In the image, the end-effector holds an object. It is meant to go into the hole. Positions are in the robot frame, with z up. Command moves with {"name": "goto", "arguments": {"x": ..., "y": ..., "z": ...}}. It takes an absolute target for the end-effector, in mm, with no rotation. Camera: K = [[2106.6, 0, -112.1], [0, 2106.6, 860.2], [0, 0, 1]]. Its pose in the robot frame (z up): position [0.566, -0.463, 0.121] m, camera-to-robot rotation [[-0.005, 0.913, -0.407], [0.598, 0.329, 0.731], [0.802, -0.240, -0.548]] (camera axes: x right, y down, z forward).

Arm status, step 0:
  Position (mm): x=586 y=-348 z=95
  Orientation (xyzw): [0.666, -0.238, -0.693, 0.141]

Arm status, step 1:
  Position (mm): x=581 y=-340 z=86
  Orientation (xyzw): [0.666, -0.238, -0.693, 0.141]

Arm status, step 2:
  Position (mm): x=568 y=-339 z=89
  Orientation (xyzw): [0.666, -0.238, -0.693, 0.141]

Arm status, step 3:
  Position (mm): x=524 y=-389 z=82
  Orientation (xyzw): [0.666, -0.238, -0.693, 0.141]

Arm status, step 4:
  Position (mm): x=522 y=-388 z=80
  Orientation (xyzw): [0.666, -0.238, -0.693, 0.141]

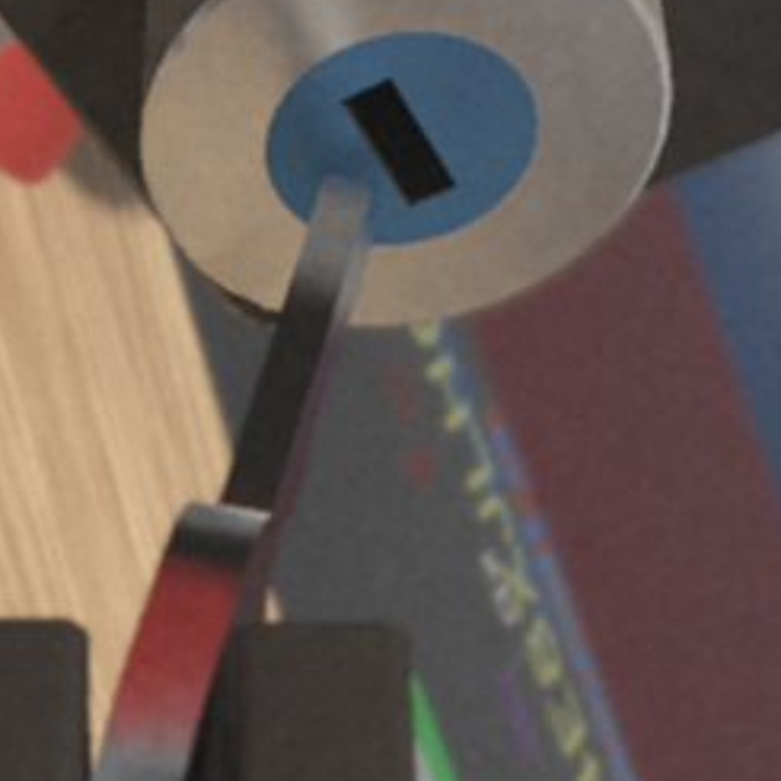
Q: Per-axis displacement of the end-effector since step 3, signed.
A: x=-2 y=1 z=-2

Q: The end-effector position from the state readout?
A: x=522 y=-388 z=80

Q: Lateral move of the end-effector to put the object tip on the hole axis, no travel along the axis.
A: {"name": "goto", "arguments": {"x": 522, "y": -389, "z": 83}}
